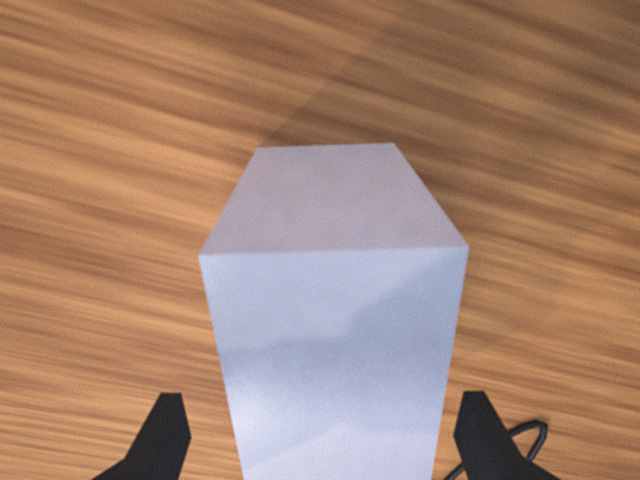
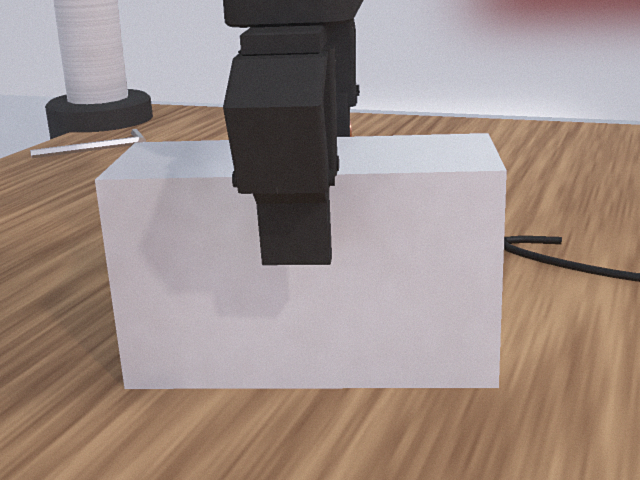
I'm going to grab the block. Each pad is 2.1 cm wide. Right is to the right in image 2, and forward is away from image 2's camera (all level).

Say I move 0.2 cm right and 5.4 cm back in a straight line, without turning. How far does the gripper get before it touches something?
About 1.5 cm
